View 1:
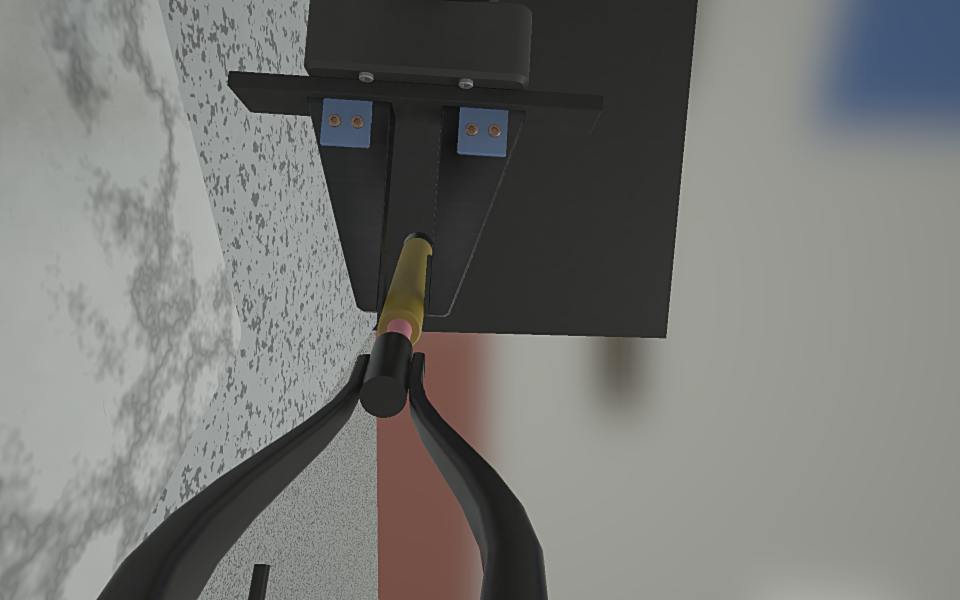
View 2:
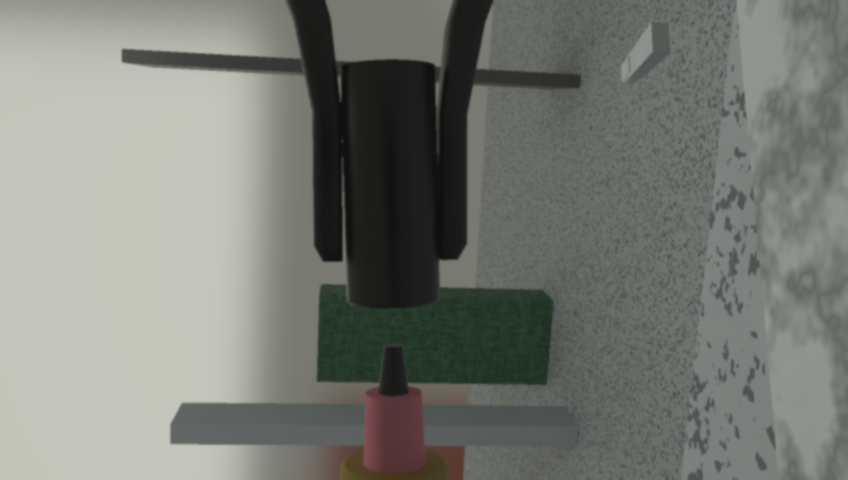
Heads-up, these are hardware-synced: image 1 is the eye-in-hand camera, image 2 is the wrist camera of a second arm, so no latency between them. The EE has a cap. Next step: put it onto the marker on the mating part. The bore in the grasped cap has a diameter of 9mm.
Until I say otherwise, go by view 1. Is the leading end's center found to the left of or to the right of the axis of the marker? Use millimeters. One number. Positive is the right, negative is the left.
-0.5

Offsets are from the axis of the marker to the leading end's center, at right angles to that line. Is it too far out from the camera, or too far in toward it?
Too far in toward the camera, 2.3 mm.
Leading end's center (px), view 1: (392, 349)
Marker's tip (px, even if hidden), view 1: (395, 349)
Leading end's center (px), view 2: (393, 301)
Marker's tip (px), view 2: (393, 345)
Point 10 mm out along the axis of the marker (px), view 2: (392, 267)
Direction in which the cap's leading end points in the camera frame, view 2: [0.02, 1.00, 0.07]
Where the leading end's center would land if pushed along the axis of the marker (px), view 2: (394, 349)
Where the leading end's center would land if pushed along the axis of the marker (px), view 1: (394, 341)
